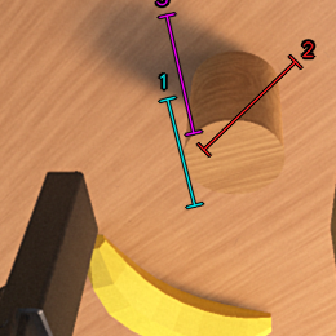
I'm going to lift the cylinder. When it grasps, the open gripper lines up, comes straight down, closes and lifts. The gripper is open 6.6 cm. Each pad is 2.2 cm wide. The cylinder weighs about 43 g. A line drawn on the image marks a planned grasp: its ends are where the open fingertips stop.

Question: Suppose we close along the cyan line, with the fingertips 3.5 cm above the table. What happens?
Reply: A finger catches its edge, and pushes it aside.
